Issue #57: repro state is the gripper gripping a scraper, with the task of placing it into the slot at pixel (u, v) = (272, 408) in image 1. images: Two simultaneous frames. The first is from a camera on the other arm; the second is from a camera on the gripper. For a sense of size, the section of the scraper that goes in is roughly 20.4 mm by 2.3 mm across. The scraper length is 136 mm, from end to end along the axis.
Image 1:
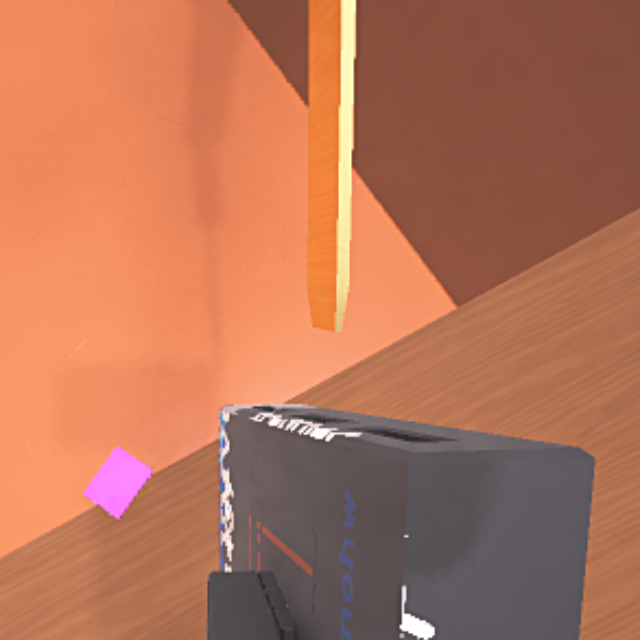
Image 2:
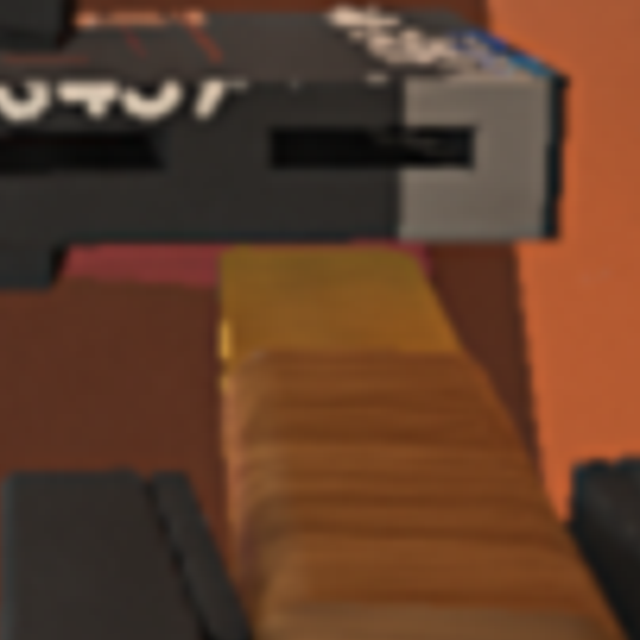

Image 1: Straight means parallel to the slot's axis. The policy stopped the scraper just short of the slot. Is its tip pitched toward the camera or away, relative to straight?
Its tip is pitched away from the camera.
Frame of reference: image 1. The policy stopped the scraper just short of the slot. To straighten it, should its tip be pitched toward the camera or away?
Its tip should be pitched toward the camera.
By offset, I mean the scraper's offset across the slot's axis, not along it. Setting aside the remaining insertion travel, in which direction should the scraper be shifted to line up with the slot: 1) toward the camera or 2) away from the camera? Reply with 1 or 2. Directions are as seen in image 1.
2
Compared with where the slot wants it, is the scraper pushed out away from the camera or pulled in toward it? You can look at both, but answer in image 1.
Pulled in
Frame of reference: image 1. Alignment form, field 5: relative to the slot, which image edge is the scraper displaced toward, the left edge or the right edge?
Right edge
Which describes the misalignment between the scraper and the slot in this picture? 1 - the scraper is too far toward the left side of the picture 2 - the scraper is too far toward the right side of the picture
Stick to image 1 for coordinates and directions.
2
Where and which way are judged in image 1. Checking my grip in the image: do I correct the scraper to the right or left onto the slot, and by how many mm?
Left, 10.6 mm
